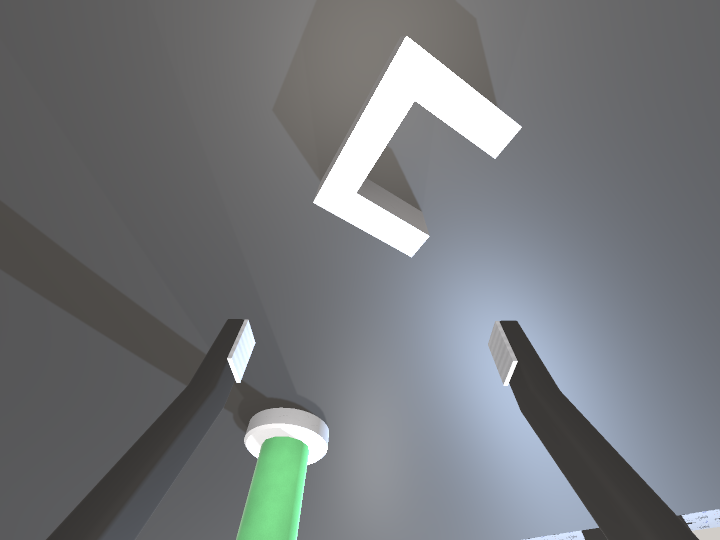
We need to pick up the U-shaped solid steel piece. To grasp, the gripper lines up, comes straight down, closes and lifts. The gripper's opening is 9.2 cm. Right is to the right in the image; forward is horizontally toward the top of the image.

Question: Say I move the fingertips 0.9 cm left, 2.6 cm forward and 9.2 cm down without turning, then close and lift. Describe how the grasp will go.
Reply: It's held firmly, and lifts cleanly.

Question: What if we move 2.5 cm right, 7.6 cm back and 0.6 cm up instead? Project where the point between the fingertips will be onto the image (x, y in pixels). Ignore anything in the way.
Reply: (416, 446)

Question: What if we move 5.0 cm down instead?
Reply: (370, 260)

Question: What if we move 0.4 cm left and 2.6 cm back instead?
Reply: (359, 373)

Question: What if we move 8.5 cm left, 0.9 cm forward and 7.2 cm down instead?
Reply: (218, 223)

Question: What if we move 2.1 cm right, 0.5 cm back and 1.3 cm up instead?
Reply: (427, 369)

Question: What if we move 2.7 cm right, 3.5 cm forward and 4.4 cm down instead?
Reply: (435, 201)

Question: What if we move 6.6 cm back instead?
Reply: (367, 423)
